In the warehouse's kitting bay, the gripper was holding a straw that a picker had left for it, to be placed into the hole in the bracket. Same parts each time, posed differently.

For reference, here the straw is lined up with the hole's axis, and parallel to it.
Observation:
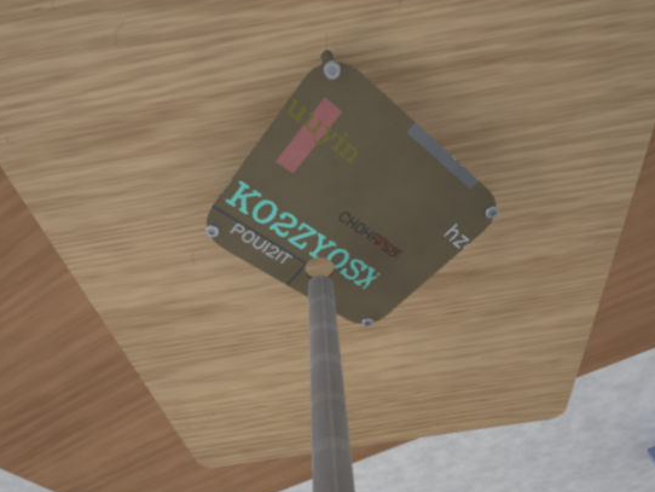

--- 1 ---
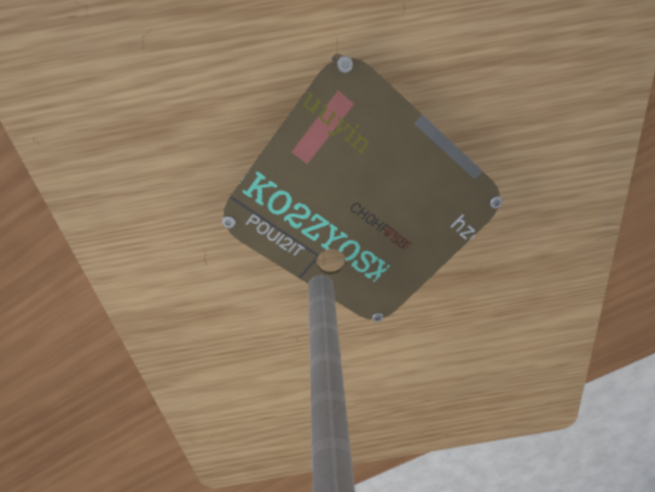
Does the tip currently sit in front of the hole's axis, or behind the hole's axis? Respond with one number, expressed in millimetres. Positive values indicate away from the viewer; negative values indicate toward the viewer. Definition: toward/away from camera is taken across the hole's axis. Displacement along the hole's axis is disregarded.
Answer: 1.0

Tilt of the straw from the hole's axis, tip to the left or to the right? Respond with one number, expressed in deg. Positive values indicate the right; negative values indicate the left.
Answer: 1

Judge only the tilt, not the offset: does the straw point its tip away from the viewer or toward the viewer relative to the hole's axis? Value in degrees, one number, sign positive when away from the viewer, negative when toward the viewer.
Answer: -5
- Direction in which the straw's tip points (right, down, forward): [-0.06, -0.56, 0.83]
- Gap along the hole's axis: 16.9 mm
